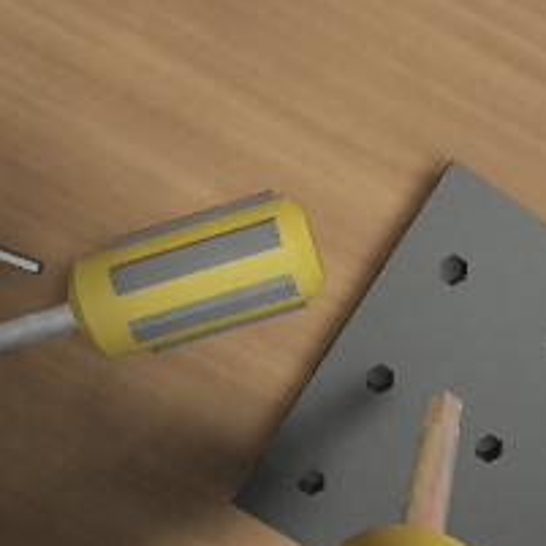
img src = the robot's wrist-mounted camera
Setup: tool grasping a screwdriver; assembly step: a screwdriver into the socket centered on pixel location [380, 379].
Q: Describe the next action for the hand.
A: Tilt the screwdriver's tail end 11.5° right and 18.6° toward the top of the picture, pivoting on its tip. Move the screwdriver 9.8 mm left and 1.4 mm toward the bottom of the picture. Then guide it straight in.
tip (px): [445, 405]
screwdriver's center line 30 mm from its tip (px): [422, 525]
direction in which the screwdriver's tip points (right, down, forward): [0.21, -0.50, 0.84]
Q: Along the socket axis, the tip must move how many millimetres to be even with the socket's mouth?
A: Hard to tell when looking along the axis: probably 25 to 42 mm. A side view would help.
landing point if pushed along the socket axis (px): [429, 372]
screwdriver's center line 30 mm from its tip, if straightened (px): [472, 461]
